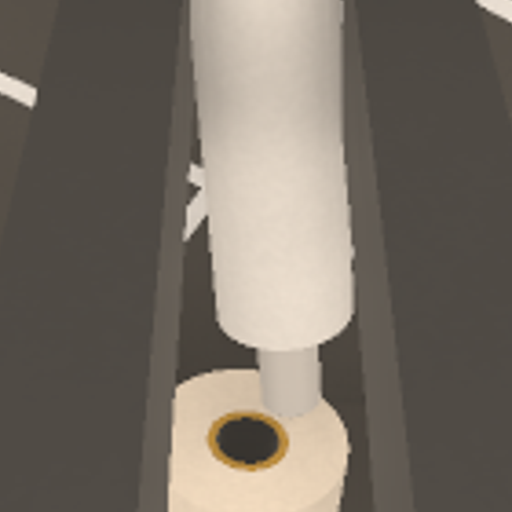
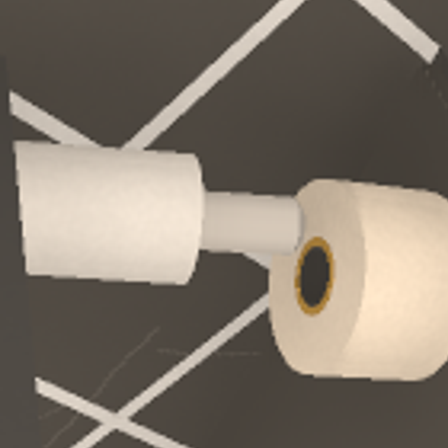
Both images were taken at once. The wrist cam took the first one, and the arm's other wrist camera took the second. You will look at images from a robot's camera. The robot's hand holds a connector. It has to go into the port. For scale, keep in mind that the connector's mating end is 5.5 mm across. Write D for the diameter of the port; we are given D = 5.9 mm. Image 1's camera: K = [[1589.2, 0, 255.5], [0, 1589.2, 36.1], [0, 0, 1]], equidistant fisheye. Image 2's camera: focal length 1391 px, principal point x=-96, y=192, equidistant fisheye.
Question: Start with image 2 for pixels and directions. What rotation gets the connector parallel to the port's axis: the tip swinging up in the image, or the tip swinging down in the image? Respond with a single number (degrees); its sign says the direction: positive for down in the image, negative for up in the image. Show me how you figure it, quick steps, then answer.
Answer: Tip at x=299, y=227
20 mm back along its center line: x=92, y=212
If it were straight, that would be at x=103, y=206
The difference has a component of 6.7 px down in the image
At about 11.03 px/mm, that's 6.7 / 11.03 = 0.6 mm
Its rear end leans asin(0.6 / 20) = 2° that way, so its tip points up in the image
Answer: +2
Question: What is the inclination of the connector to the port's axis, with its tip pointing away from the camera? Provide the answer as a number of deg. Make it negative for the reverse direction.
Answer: -11
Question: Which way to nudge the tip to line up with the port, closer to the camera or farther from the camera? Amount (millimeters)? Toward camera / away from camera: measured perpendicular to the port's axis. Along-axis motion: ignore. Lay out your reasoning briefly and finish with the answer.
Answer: Image 2: tip at x=299, y=227, port at x=314, y=276
Image 1: tip at x=291, y=404, port at x=247, y=440
Let g be the gap along the axis, d the offset away from image 2's camera, and s the offset downward in image 2
s ≈ -4.5 mm
In image 2 it looks 1.9 mm out along the axis: 0.87 g + 0.49 d + 0.01 s = 1.9
In image 1 it looks 3.6 mm across the axis (right is positive): -0.73 d - 0.69 s = 3.6
Solving: g = 2.6 mm, d = -0.7 mm
Answer: Farther, 0.7 mm
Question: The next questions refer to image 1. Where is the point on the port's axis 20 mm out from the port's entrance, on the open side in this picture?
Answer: x=267, y=281
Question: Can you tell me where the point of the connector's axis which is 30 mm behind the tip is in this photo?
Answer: x=272, y=123
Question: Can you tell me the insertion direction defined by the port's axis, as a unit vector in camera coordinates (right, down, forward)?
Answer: [-0.09, 0.84, 0.54]
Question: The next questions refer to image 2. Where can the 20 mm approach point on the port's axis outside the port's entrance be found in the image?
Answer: x=122, y=258
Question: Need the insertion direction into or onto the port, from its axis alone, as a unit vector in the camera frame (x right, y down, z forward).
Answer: [0.97, 0.10, 0.21]
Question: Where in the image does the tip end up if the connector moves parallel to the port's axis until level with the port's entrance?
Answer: x=322, y=229
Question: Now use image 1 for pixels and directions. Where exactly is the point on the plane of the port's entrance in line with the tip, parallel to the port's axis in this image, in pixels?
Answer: x=289, y=423
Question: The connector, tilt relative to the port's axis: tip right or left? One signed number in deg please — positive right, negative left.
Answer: +9
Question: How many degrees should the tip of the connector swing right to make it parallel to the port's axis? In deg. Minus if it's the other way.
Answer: -9
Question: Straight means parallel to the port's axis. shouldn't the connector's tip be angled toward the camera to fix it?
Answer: no
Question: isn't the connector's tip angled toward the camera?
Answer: yes
